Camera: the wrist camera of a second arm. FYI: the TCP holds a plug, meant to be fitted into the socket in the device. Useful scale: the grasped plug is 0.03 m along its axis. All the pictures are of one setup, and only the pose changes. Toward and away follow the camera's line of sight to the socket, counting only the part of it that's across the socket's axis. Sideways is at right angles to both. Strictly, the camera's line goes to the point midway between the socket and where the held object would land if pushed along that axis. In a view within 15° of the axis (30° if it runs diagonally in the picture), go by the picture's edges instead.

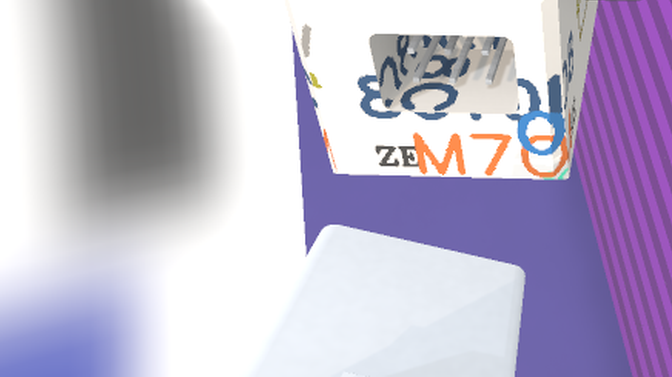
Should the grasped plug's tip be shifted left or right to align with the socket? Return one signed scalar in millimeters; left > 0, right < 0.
4.5
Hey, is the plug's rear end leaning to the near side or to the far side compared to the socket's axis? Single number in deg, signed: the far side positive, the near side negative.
-17.5

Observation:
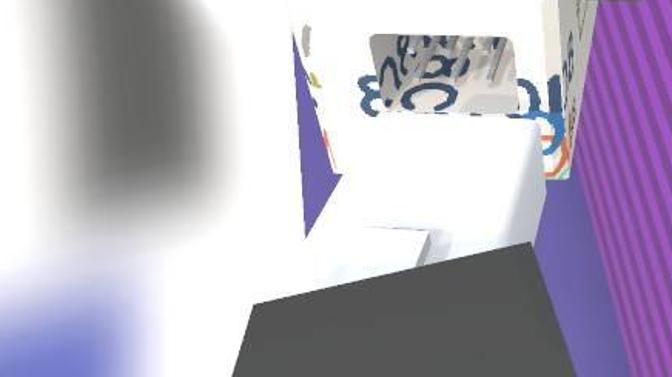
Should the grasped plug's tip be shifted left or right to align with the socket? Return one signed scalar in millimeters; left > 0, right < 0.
4.7
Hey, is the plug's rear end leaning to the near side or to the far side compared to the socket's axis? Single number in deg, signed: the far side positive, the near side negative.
1.7

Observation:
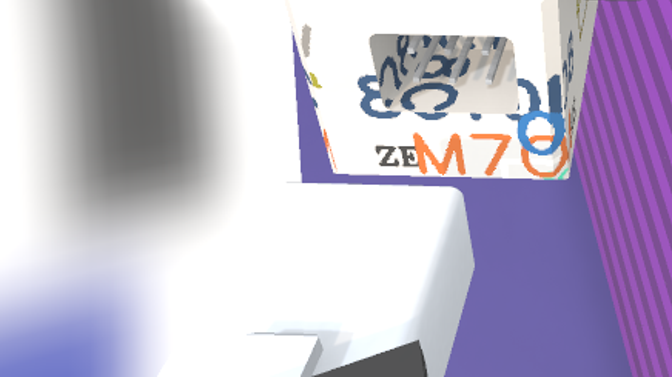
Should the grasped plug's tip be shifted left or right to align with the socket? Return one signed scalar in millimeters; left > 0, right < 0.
0.0
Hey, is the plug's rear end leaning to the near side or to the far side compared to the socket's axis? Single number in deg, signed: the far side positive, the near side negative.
0.0

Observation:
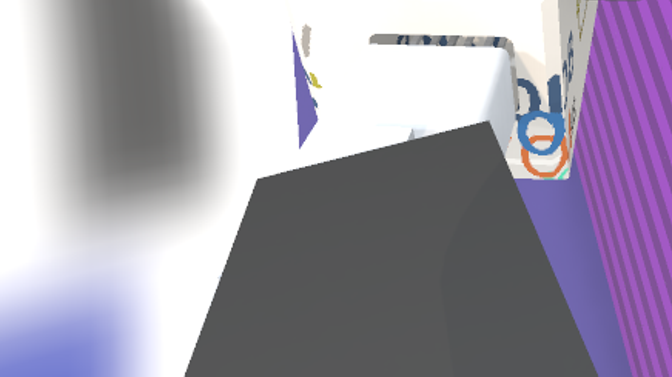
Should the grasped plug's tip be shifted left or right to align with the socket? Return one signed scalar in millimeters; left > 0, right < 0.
0.0

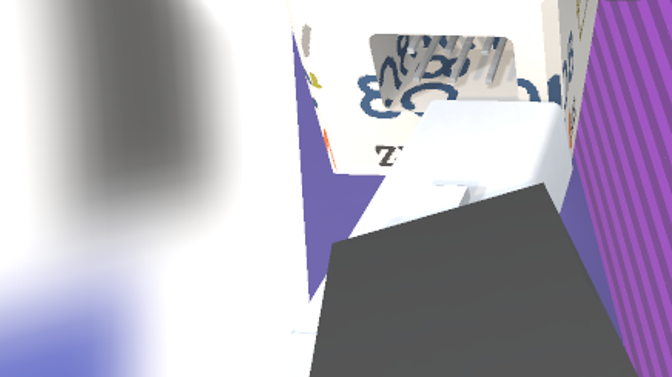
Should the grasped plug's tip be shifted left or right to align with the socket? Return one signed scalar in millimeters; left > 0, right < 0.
8.3

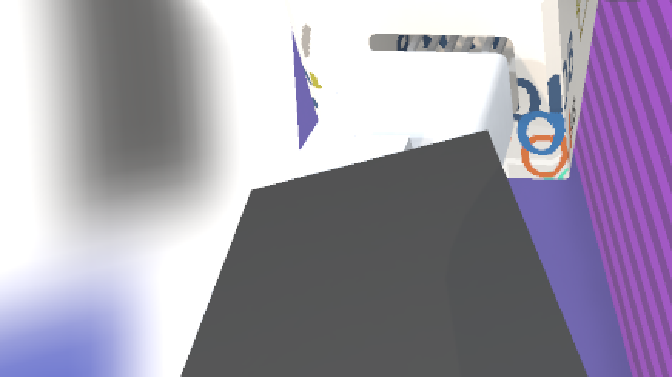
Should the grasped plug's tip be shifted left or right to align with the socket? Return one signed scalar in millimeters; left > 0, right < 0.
0.0
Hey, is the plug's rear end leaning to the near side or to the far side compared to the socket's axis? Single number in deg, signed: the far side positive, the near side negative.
0.1

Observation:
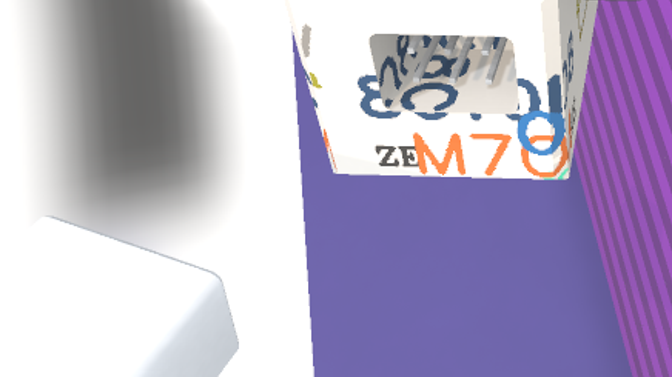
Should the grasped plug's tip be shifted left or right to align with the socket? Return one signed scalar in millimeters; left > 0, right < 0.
-14.0
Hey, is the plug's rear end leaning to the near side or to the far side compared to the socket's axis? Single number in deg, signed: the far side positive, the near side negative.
7.4

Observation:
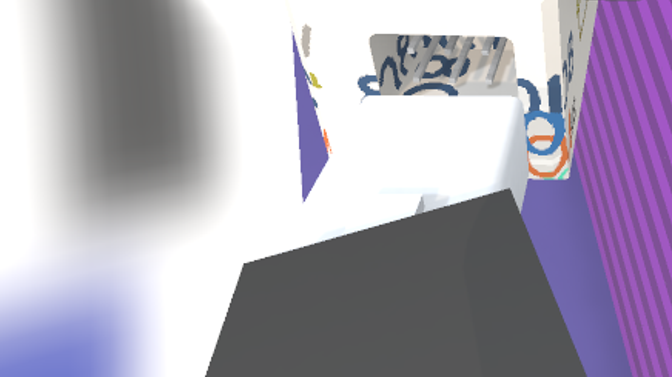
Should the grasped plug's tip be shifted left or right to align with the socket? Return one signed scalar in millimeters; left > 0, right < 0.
2.7
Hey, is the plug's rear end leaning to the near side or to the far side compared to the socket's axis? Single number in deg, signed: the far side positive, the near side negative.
-2.5
